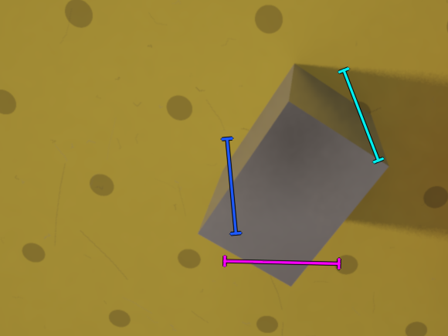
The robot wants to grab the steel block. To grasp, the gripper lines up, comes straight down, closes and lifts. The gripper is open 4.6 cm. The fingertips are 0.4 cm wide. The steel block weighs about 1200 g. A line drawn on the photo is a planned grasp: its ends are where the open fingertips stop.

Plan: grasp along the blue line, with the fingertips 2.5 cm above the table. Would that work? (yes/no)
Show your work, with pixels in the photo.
Open fingertips: (227, 138) and (235, 233)
Way in: clear.
The fingers overlap it by 3.4 cm from their tips.
They meet a corner or a slope.
That's too steep for friction to hold.
Answer: no
